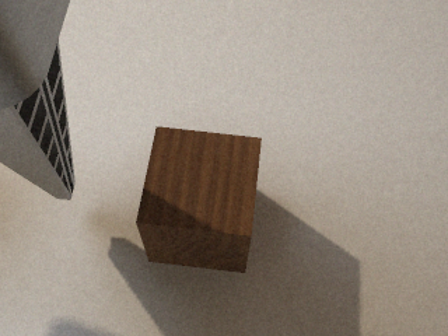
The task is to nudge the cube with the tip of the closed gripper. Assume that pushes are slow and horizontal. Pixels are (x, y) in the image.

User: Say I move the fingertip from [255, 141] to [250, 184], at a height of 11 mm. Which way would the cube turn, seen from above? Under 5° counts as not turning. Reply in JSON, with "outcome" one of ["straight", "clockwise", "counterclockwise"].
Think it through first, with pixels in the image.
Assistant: In the image, it goes mostly down.
The center of mass is at [202, 202]. Projected to the push's height, it's at [203, 212].
The push's line passes right of the center of mass.
Pushing down, right of the center of mass, turns it clockwise.
Answer: {"outcome": "clockwise"}
